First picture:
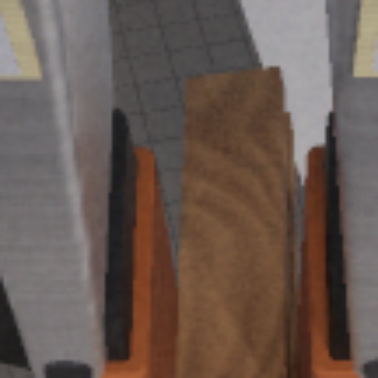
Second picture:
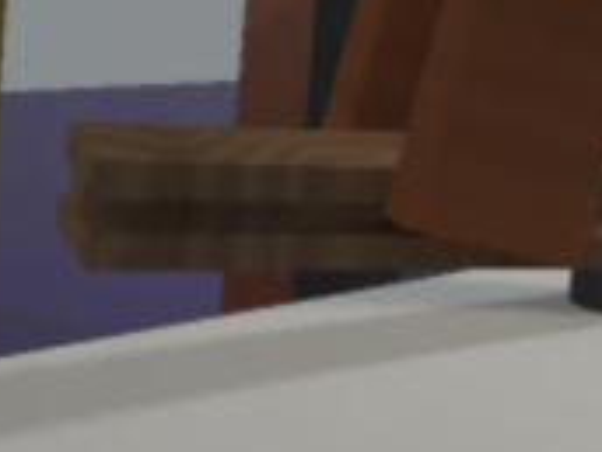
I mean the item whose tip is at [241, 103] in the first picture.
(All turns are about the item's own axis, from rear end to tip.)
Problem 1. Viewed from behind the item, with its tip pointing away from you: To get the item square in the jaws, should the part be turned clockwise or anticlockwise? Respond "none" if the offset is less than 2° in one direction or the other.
Clockwise

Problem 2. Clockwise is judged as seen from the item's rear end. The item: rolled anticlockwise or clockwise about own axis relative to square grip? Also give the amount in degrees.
Anticlockwise, 9.2°
